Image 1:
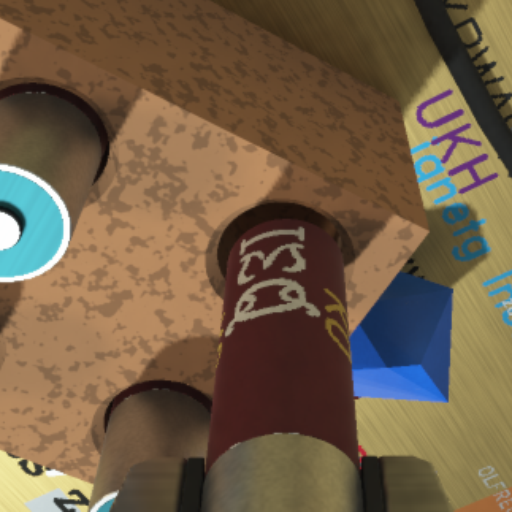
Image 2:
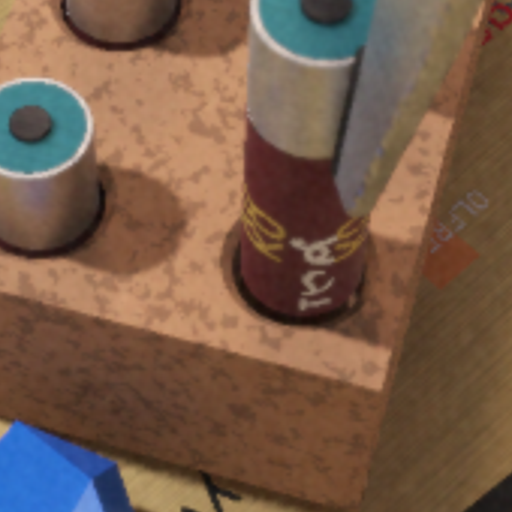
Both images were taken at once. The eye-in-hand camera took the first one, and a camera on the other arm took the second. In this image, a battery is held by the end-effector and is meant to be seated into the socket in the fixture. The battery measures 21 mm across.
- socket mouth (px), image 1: (280, 262)
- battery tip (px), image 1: (285, 266)
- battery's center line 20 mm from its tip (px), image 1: (284, 344)
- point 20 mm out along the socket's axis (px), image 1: (278, 339)
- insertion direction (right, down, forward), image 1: [-0.05, -0.39, 0.92]
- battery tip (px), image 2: (301, 263)
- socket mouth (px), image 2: (299, 262)
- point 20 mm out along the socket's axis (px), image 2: (305, 199)
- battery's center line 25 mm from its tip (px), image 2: (308, 183)
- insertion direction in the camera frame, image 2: [0.03, 0.55, 0.84]
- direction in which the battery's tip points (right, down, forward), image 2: [0.03, 0.55, 0.84]
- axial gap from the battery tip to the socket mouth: 1.2 mm
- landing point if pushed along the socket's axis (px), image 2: (300, 266)
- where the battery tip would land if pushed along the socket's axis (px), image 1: (285, 262)
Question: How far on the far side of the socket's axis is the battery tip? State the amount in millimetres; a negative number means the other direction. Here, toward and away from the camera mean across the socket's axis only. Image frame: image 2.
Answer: -0.9
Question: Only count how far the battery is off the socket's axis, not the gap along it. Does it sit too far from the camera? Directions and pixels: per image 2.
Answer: No.
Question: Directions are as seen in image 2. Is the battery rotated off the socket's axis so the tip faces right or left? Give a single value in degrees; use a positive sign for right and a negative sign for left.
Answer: 0
